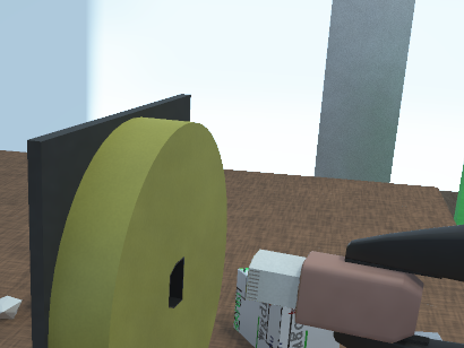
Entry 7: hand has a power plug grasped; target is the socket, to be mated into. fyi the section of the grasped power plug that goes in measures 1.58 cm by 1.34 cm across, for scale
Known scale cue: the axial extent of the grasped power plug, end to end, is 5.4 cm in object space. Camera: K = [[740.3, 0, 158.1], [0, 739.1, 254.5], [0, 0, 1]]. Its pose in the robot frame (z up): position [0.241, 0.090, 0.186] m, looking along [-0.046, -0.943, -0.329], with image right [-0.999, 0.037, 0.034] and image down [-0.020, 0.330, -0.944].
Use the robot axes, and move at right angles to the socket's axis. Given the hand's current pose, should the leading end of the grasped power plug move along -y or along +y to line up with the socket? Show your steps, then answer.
Move down in the image ≈ 7.1 mm, along [0.15, 0.34, -0.93]
Move farther from the camera ≈ 6.2 mm, along [-0.37, -0.85, -0.37]
y: 7.1 × 0.34 + 6.2 × -0.85 = -2.9 mm
Final answer: -y
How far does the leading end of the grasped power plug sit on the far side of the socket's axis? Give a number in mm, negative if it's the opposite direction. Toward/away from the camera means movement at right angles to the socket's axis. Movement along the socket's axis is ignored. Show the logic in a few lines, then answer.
Tip at (251, 276), socket at (176, 284)
Gap along the axis ≈ 27.9 mm
Pushed straight in, it lands at (174, 264)
Its miss has a component of 5.5 px closer to the camera
Scale that way ≈ 0.88 px/mm
Offset = 5.5 / 0.88 = 6.2 mm
Final answer: -6.2
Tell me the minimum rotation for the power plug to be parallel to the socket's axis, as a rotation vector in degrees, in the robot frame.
[1, 1, 0]
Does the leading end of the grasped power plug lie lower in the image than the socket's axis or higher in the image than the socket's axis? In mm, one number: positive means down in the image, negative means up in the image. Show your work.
Tip at (251, 276), socket at (176, 284)
Gap along the axis ≈ 27.9 mm
Pushed straight in, it lands at (174, 264)
Its miss has a component of 20.1 px up in the image
Scale that way ≈ 2.82 px/mm
Offset = 20.1 / 2.82 = 7.1 mm
Final answer: -7.1
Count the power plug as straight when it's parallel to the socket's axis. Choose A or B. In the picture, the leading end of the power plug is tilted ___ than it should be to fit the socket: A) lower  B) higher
B
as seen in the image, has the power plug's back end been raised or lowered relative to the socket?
it's been lowered.
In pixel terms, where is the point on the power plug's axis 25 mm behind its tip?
(326, 291)
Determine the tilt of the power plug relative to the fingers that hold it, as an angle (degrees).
0
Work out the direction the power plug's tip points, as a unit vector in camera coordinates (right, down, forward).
[-0.93, -0.18, 0.33]
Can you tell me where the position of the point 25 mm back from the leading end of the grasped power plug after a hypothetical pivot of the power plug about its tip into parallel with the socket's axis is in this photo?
(326, 289)
